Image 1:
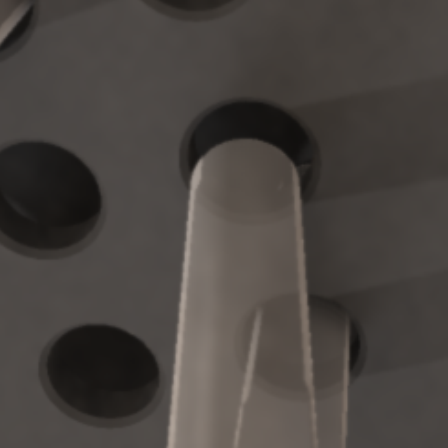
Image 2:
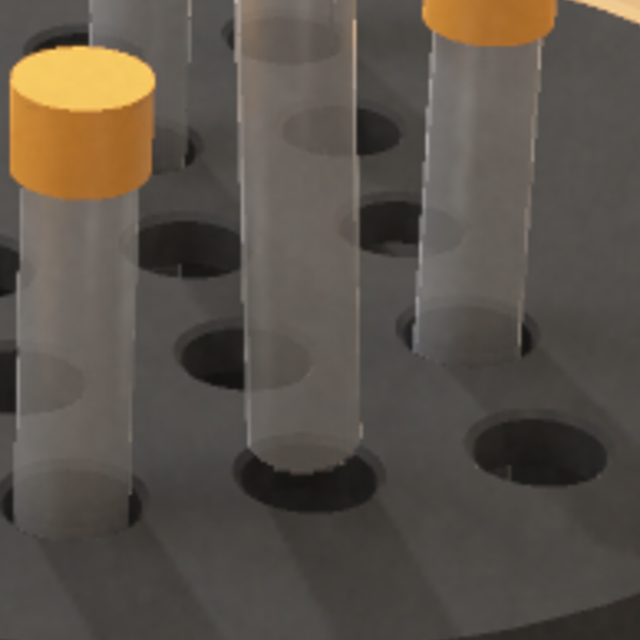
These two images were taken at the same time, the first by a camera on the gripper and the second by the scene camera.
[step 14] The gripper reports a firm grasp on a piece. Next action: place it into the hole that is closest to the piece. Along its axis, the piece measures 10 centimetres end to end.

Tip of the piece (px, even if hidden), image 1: [245, 182]
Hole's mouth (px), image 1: [249, 162]
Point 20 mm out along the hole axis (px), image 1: [232, 241]
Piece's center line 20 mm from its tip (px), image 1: [244, 275]
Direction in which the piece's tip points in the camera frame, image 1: [0.00, -0.47, 0.88]
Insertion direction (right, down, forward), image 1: [0.10, -0.41, 0.91]
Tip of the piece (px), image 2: [304, 444]
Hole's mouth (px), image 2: [309, 472]
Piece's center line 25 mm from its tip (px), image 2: [300, 271]
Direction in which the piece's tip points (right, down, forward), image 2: [0.01, 0.87, 0.50]
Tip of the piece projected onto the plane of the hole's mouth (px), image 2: [302, 471]
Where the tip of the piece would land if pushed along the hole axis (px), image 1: [248, 168]
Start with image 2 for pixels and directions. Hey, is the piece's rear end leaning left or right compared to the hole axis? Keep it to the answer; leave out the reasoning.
Left
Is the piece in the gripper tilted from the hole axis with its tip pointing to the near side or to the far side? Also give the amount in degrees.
Far side, 6°
